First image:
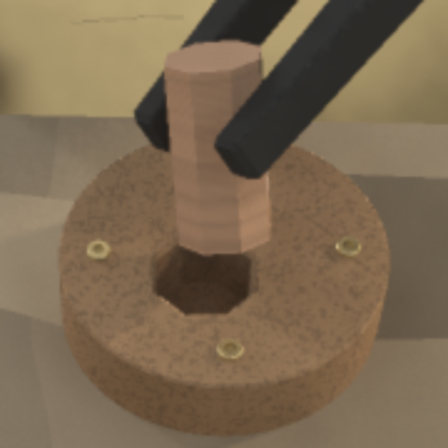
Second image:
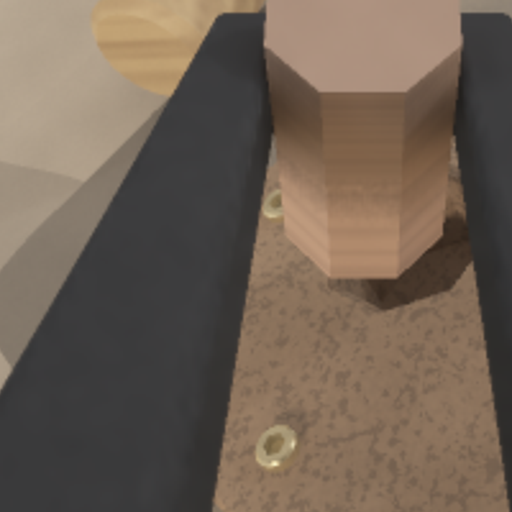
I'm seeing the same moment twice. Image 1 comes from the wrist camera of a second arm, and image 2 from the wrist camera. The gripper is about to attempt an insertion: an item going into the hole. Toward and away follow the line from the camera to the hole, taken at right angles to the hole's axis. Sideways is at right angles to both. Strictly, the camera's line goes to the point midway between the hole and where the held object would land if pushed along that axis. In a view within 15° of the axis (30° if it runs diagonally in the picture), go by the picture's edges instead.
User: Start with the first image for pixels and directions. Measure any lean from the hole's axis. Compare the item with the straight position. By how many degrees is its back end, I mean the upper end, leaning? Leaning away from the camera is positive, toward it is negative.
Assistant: +26°
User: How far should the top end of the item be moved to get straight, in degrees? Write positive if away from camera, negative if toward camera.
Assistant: -26°
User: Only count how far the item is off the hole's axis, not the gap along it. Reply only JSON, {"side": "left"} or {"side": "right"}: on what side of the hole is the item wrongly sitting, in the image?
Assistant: {"side": "right"}
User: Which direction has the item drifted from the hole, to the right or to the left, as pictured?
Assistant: It has drifted to the right.
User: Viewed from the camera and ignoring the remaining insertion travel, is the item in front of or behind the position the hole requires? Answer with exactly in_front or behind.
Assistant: behind
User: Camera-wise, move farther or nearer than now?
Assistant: Nearer
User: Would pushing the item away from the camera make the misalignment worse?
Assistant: Yes
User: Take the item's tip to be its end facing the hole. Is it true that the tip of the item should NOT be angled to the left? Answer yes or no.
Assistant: no
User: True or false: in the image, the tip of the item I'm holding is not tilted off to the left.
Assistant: True
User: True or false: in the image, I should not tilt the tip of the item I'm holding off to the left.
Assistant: False
